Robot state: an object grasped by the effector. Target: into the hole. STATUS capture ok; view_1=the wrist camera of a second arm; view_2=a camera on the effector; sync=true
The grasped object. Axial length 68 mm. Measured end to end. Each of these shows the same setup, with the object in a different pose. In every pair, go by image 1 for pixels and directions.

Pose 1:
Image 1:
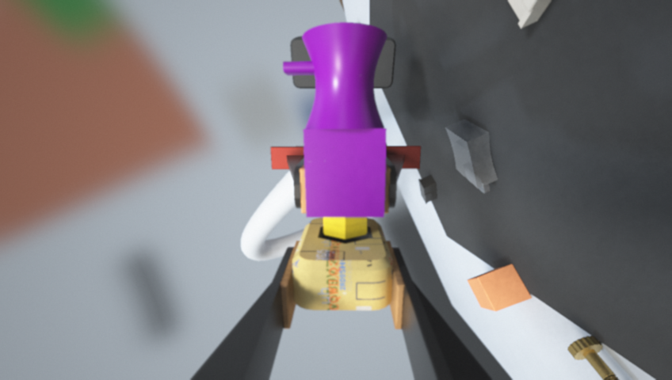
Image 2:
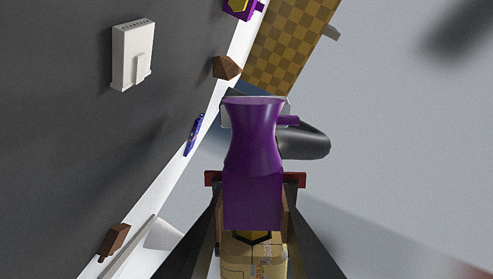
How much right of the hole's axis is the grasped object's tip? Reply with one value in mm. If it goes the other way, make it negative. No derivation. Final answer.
0.0
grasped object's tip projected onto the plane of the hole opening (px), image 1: [345, 232]
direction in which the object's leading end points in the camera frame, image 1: [0.01, 0.97, 0.23]
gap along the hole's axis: 0.7 mm

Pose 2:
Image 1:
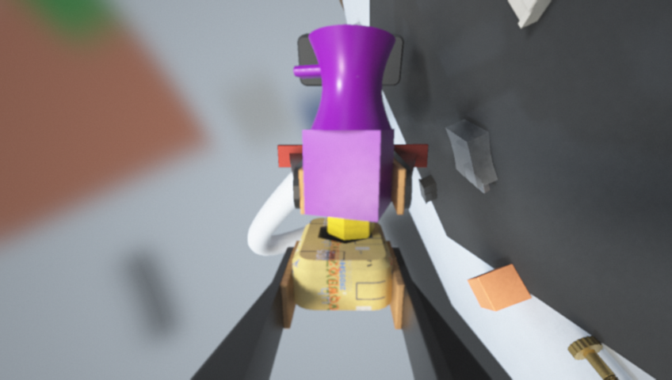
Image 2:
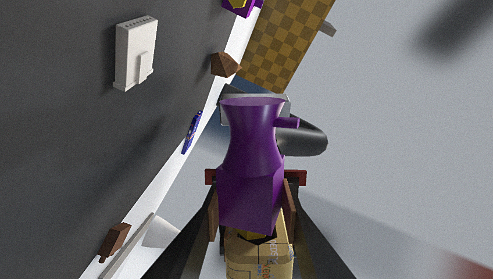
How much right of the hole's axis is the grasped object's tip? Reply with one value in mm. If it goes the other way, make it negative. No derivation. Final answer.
2.3
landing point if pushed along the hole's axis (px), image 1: [351, 232]
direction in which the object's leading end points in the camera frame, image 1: [0.00, 0.97, 0.23]
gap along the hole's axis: 0.2 mm

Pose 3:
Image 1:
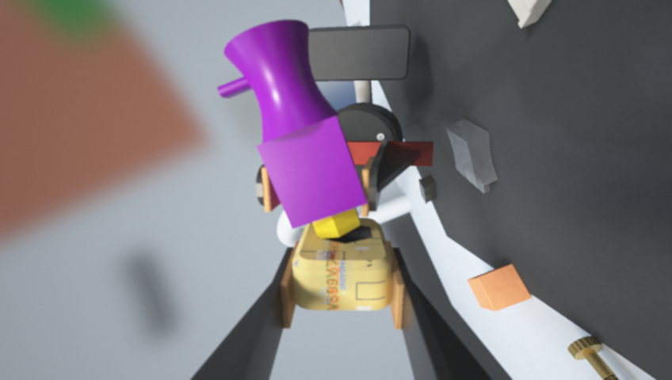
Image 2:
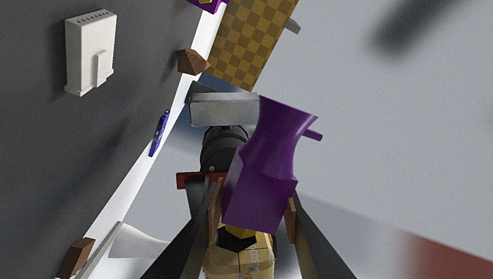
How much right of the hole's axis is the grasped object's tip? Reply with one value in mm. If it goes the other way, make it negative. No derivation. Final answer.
-2.0
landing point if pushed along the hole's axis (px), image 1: [340, 234]
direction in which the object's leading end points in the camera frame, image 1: [0.34, 0.91, 0.24]
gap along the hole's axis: 2.8 mm
